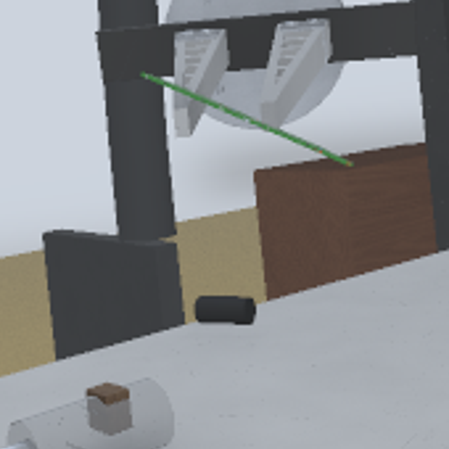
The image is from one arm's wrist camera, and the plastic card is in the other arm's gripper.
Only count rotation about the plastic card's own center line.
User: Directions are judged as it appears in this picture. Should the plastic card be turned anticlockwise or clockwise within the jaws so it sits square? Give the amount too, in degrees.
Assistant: anticlockwise, 28°

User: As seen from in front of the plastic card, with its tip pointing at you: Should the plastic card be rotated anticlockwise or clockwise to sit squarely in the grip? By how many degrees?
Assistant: anticlockwise, 28°

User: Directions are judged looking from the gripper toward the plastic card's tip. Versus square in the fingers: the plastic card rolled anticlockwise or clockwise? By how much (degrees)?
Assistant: anticlockwise, 28°

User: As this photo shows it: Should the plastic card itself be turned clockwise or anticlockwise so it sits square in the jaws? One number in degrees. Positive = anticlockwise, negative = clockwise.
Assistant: +28
